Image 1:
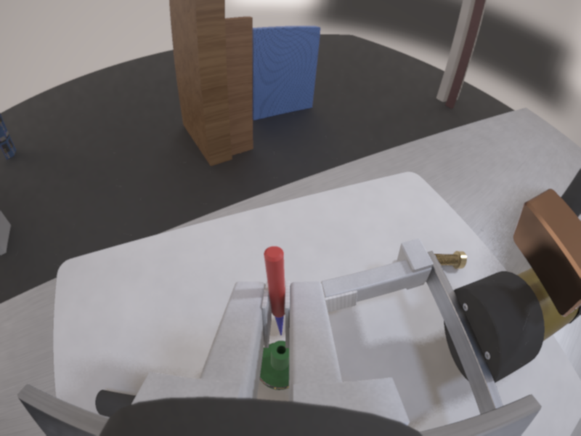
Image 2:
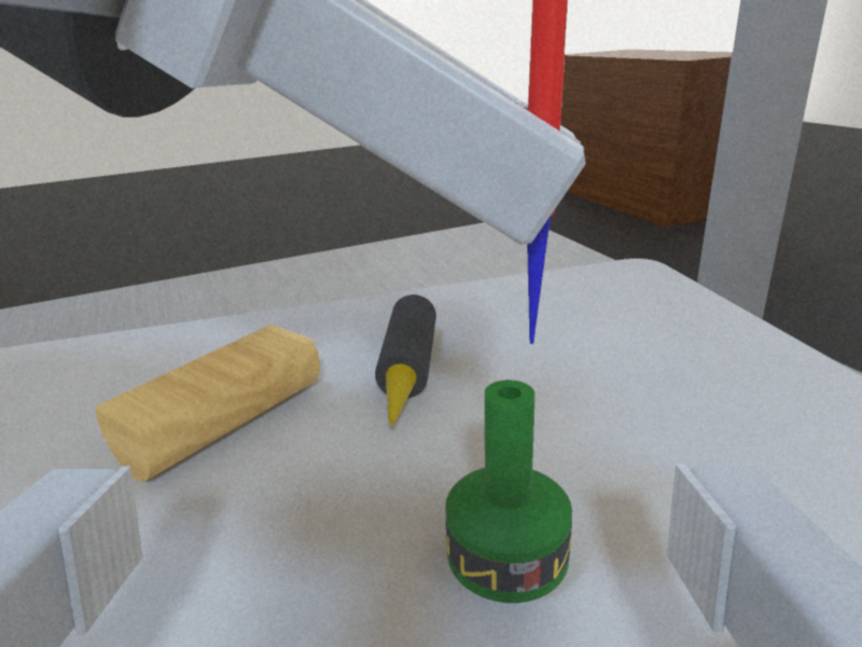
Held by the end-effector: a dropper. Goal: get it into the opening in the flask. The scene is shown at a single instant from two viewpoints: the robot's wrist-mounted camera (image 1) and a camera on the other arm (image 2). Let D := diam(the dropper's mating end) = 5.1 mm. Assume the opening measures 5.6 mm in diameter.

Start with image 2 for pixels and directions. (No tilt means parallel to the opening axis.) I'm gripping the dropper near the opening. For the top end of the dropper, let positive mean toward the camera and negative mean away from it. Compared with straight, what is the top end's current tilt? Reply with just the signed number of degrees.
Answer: -4

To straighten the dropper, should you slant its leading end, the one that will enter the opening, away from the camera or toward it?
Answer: away

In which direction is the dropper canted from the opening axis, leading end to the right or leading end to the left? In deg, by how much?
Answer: Left, 1°
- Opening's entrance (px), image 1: (281, 349)
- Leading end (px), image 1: (281, 334)
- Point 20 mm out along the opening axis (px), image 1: (282, 339)
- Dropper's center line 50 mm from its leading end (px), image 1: (276, 289)
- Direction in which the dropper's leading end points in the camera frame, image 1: [0.01, 0.70, 0.71]
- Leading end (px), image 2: (531, 343)
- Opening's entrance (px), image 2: (509, 392)
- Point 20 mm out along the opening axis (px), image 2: (510, 316)
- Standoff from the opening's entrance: 13 mm
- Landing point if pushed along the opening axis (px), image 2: (530, 392)
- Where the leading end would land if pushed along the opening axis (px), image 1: (280, 342)

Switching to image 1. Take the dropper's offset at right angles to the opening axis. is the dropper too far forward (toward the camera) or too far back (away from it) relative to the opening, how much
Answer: too far back, 5 mm

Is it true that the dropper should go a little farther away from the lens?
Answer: No
